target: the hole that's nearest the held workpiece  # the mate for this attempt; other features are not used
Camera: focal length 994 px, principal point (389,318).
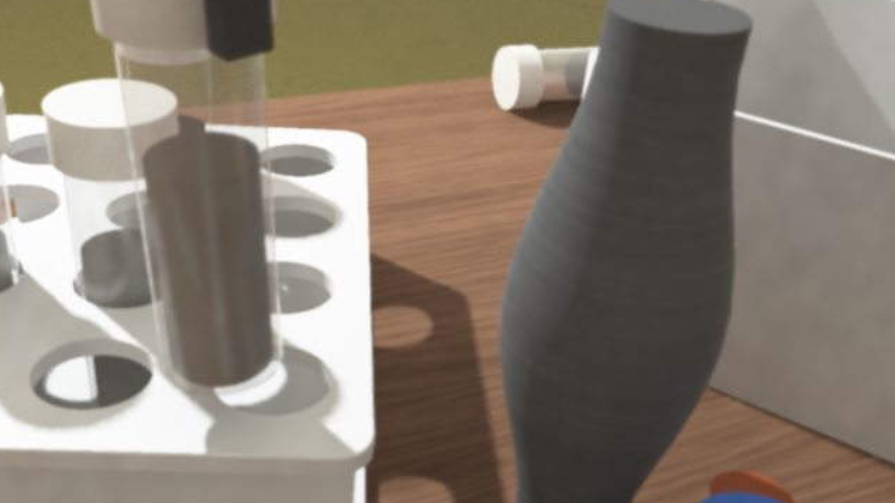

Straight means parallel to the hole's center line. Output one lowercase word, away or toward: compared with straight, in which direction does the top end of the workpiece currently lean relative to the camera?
toward
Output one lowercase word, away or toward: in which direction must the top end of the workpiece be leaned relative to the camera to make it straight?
away
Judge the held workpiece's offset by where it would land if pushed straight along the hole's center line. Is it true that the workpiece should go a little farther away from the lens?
Yes
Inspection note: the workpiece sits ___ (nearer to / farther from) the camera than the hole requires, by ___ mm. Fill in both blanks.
Nearer to, 8.4 mm
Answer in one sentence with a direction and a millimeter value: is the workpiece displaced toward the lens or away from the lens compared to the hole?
It is displaced 8.4 mm toward the lens.
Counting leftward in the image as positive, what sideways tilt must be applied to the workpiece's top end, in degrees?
-3.3°
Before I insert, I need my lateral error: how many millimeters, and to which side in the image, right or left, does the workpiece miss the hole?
9.9 mm, left
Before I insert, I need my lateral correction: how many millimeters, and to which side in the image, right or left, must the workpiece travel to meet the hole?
9.9 mm, right
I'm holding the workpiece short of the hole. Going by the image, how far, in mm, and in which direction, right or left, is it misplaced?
9.9 mm, left
